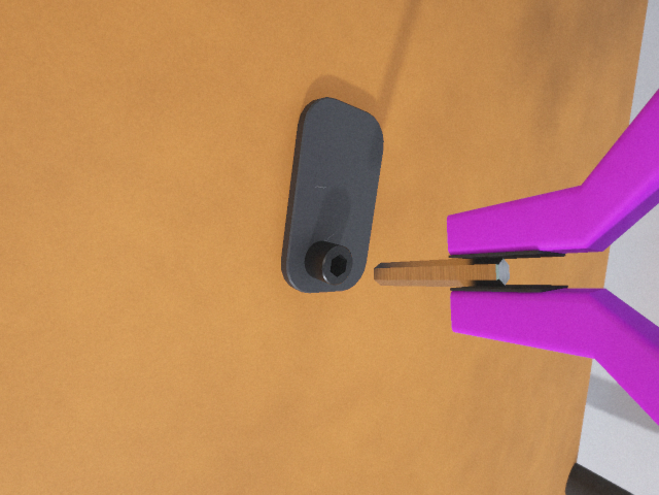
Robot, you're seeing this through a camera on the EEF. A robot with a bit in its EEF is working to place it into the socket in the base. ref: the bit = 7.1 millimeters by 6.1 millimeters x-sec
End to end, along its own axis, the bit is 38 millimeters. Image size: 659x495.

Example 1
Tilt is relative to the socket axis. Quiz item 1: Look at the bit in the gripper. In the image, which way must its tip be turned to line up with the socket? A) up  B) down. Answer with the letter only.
A
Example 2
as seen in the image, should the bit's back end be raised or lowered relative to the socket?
it should be lowered.
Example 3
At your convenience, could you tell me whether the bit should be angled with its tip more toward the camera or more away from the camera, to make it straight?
Toward
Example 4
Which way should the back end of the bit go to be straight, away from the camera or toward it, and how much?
Away from the camera, 4 degrees.
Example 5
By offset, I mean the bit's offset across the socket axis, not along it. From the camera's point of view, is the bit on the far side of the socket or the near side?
The far side
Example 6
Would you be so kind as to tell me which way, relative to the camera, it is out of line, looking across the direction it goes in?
Away from the camera
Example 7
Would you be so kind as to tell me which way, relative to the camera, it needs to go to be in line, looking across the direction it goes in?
Toward the camera
